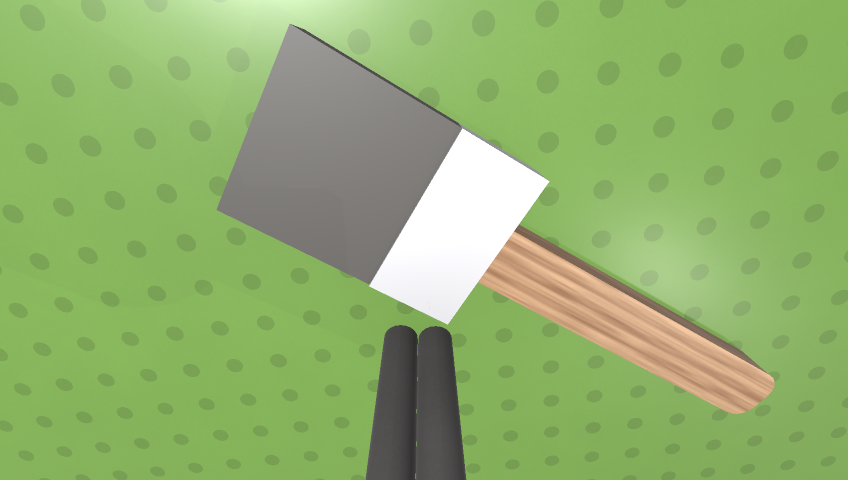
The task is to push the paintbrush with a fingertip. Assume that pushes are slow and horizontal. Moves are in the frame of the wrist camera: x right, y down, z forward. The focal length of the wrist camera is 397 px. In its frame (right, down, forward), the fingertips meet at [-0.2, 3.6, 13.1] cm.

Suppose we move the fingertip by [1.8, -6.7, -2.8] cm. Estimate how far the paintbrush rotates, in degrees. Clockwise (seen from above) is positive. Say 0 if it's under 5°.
31

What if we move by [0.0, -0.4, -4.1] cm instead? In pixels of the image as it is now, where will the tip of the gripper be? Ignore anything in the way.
[415, 376]
